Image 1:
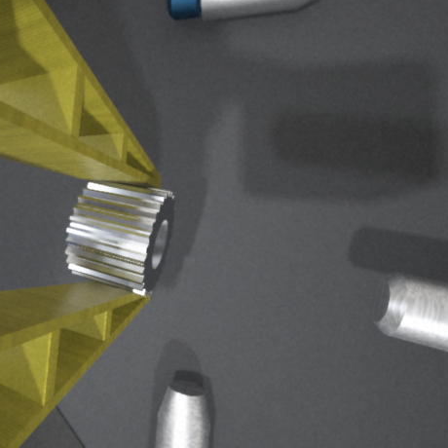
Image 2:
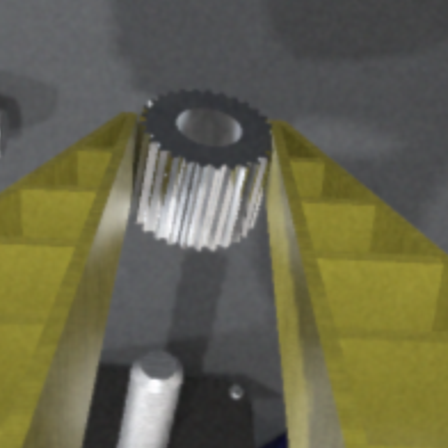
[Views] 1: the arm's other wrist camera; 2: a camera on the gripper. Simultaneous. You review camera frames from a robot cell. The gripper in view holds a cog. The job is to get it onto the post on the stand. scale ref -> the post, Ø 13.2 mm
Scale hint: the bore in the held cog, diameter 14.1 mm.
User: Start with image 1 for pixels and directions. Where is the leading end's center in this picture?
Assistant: [160, 244]

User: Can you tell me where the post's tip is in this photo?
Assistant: [379, 300]

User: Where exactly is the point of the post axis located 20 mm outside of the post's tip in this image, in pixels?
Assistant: [275, 275]

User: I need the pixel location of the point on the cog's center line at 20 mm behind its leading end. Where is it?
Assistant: [96, 228]

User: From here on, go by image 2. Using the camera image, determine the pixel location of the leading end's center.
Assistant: [192, 203]

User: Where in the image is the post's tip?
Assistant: [158, 365]

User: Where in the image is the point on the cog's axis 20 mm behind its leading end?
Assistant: [207, 133]

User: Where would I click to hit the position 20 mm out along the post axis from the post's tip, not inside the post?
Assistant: [170, 310]

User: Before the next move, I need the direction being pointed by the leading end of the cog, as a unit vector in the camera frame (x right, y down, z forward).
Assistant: [-0.19, 0.84, 0.51]

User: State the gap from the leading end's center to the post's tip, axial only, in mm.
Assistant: 49.0 mm

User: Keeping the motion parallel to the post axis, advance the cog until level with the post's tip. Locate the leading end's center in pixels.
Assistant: [162, 348]

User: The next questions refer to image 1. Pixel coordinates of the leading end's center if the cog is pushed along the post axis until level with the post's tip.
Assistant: [369, 293]

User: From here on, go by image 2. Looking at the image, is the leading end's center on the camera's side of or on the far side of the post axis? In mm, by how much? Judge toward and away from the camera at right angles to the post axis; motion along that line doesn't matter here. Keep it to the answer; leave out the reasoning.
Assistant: Far side, 5.7 mm

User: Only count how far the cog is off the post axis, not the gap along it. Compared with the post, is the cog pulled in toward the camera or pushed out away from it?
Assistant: Pushed out

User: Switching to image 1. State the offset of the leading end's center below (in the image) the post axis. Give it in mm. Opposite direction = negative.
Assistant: -0.9

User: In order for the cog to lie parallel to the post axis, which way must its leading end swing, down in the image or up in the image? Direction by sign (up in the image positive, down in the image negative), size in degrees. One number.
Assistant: +1
